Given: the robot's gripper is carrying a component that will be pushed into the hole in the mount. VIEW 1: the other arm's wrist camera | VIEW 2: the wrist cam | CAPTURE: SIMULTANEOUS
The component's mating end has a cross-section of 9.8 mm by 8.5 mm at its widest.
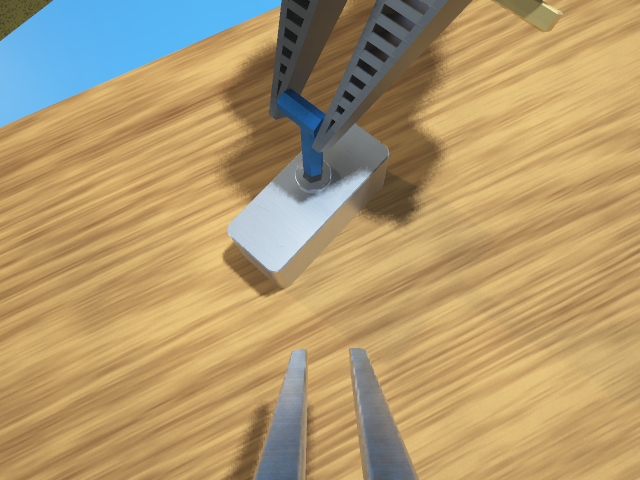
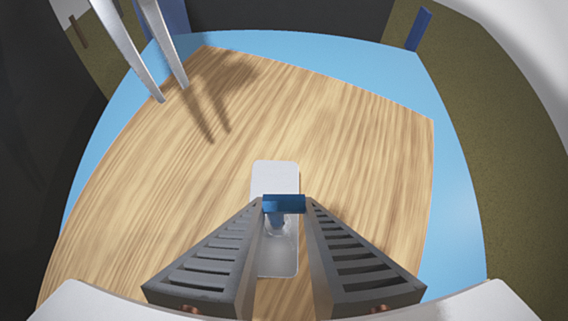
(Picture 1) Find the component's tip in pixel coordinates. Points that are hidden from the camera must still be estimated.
(313, 168)
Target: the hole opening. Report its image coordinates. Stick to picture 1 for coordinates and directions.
(313, 173)
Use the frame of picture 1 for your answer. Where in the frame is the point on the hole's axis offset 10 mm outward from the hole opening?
(311, 164)
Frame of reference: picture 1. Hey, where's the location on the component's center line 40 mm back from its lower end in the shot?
(311, 121)
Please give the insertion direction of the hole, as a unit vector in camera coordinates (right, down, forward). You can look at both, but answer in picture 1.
[0.05, 0.30, 0.95]
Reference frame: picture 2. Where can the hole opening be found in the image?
(277, 223)
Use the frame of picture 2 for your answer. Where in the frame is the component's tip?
(276, 220)
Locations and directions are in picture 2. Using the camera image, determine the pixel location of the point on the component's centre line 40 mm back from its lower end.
(273, 204)
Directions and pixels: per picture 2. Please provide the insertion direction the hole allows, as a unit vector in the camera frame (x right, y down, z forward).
[-0.04, 0.47, 0.88]
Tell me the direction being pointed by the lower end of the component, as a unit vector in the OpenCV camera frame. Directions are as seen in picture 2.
[0.00, 0.45, 0.90]
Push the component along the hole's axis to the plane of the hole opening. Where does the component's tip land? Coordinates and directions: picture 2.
(276, 223)
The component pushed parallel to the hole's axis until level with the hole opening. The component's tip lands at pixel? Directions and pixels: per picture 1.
(314, 174)
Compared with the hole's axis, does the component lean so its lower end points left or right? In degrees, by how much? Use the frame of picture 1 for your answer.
Left, 3°
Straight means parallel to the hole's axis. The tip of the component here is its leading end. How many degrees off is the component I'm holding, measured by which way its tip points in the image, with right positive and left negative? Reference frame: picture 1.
-3°
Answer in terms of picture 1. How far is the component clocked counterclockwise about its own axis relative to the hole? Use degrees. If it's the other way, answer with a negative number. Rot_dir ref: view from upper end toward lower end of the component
2
